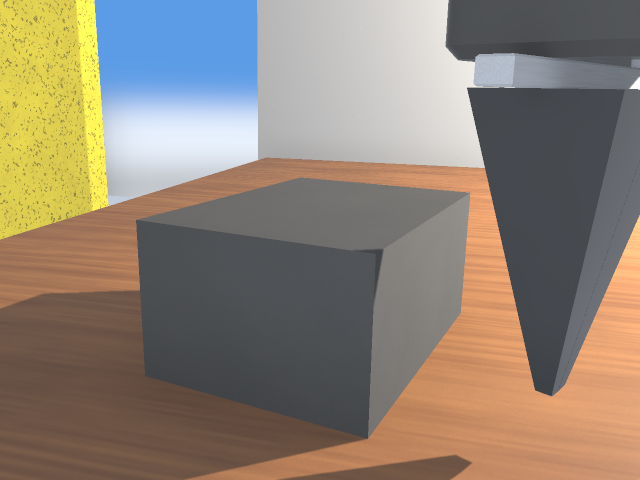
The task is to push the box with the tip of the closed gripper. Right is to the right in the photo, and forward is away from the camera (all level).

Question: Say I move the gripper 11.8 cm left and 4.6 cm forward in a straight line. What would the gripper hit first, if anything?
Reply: The box
